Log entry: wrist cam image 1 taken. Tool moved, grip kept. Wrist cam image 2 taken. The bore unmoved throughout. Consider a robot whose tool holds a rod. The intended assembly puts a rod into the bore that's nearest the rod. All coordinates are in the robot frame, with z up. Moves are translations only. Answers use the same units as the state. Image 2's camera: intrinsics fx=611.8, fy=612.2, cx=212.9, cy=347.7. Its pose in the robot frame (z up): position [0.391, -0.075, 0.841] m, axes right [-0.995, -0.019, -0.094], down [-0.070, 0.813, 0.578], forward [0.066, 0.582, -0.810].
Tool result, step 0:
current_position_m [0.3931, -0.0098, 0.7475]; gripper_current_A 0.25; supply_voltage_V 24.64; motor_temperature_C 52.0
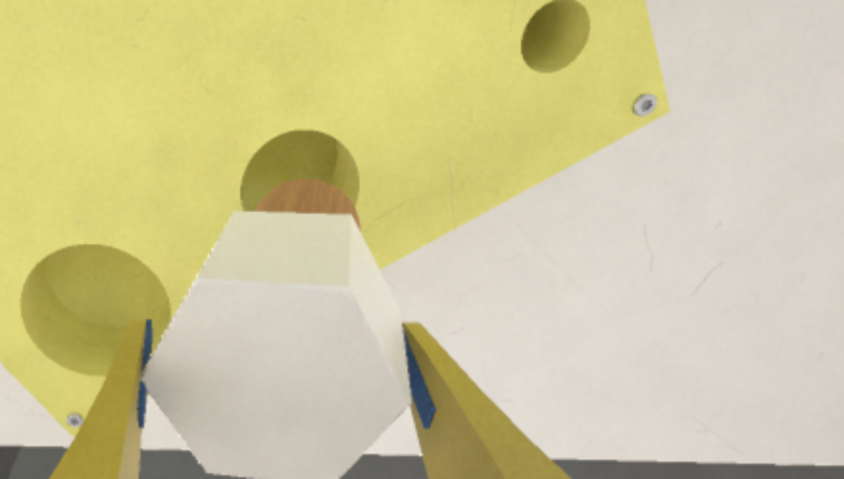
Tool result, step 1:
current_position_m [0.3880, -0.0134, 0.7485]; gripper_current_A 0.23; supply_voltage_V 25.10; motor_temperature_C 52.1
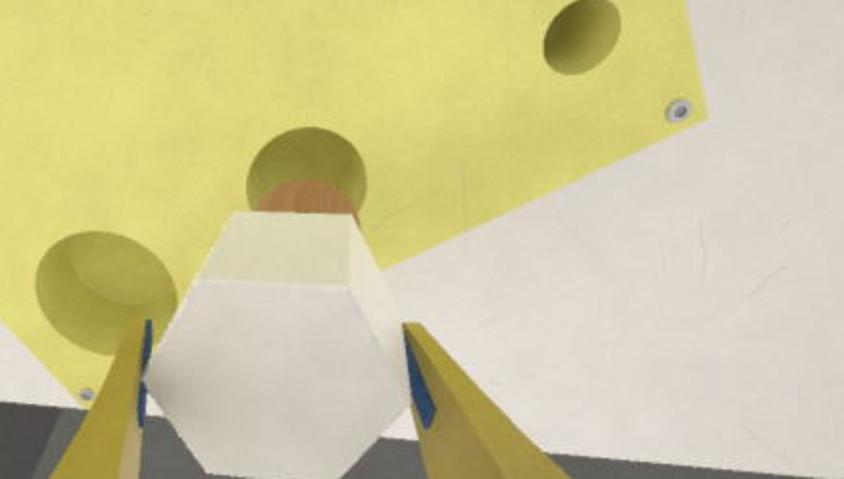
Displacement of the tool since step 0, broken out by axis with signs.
[-0.0051, -0.0036, 0.0010]

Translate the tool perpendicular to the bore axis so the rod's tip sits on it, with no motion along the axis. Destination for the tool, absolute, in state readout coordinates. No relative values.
[0.3879, -0.0197, 0.7485]

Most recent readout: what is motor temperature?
52.1 C
